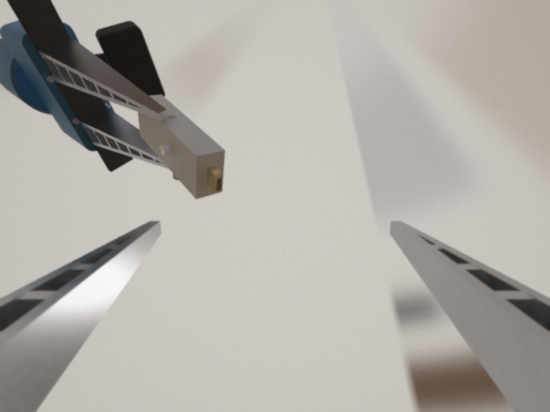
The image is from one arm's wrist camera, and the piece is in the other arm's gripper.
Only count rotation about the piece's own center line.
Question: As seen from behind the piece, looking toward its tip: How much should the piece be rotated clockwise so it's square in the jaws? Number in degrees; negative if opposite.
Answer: 17
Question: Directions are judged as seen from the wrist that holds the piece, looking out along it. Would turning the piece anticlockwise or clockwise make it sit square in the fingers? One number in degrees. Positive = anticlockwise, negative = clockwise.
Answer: -17
